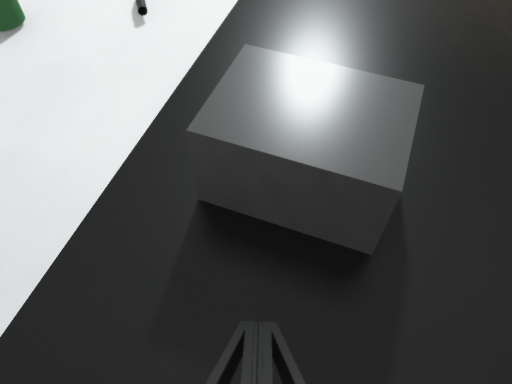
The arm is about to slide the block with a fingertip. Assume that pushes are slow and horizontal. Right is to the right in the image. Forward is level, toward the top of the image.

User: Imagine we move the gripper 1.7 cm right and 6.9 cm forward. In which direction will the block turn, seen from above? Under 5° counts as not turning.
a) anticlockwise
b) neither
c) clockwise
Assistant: b

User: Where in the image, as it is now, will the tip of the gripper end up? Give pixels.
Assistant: (301, 151)

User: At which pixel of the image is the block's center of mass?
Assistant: (305, 145)
